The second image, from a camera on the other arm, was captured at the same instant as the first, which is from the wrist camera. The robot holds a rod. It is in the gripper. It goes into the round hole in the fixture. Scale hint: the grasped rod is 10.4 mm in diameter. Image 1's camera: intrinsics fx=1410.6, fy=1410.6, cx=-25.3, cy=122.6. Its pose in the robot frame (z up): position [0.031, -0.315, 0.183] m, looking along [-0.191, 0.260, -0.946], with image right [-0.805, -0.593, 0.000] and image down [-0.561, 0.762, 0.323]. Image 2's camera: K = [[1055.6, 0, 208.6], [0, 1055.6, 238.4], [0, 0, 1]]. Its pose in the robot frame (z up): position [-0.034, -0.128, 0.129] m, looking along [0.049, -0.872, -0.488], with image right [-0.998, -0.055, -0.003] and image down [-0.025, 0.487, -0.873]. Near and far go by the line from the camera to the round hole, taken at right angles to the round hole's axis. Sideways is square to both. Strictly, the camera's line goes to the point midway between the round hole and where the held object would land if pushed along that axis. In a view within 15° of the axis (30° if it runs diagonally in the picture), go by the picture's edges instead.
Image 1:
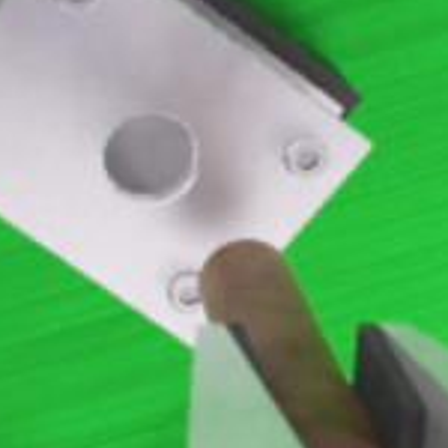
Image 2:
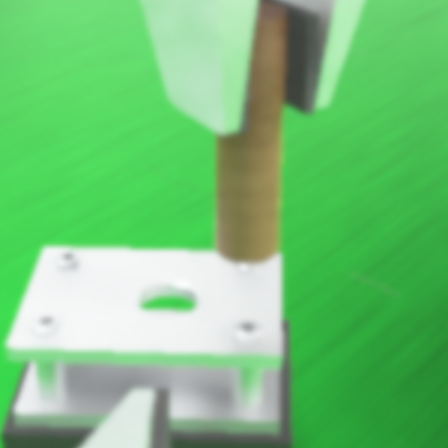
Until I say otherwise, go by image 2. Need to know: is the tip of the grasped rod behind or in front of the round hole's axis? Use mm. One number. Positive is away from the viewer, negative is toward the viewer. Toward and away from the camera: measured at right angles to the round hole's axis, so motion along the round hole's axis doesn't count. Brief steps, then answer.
Image 2: tip at (246, 248), round hole at (168, 298)
Image 1: tip at (244, 282), round hole at (150, 159)
Let g be the gap along the axis, d the offset away from image 2's camera, and s the offset to the right in image 2
s ≈ 13.2 mm
In image 2 it looks 7.8 mm out along the axis: 0.84 g + 0.54 d - 0.02 s = 7.8
In image 1 it looks 15.9 mm out along the axis: 0.37 g - 0.57 d + 0.74 s = 15.9
Solving: g = 11.7 mm, d = -3.2 mm
Final answer: -3.2

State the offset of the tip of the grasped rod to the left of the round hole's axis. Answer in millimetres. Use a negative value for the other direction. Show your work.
Tip at (246, 248), round hole at (168, 298)
Gap along the axis ≈ 11.7 mm
Pushed straight in, it lands at (245, 308)
Its miss has a component of 77.5 px to the right
Scale that way ≈ 5.85 px/mm
Offset = 77.5 / 5.85 = 13.2 mm
Final answer: -13.2

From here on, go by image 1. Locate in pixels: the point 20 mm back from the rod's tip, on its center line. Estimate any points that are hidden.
(282, 372)

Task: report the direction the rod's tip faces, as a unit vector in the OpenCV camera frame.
[0.00, -0.32, 0.95]

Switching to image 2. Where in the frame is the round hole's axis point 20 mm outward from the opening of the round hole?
(165, 194)

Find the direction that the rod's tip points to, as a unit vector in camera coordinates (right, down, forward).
[0.00, 0.87, 0.49]

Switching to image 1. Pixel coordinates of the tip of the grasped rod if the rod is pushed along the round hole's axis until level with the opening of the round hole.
(226, 239)
